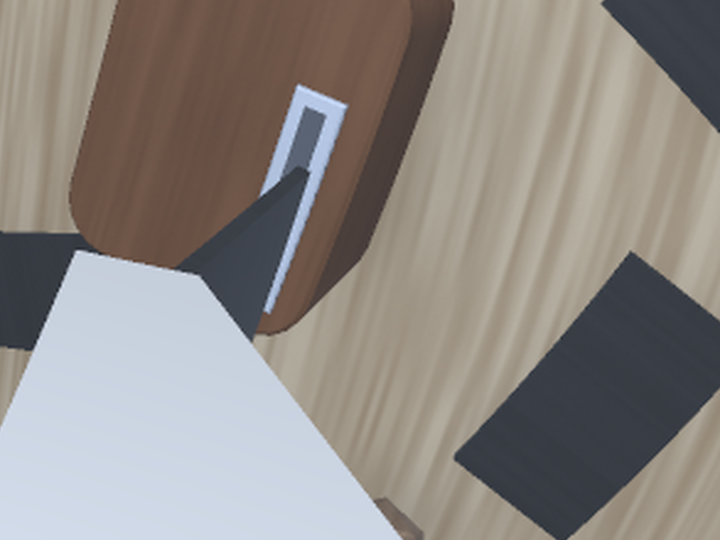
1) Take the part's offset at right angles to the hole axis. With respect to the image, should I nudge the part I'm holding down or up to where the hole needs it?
up
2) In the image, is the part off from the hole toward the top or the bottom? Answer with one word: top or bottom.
bottom
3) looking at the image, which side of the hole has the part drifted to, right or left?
right
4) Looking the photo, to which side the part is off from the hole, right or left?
Right
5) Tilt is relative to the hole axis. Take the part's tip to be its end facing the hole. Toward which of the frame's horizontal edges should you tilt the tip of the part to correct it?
Toward the bottom edge
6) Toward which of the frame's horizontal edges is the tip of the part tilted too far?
Toward the top edge
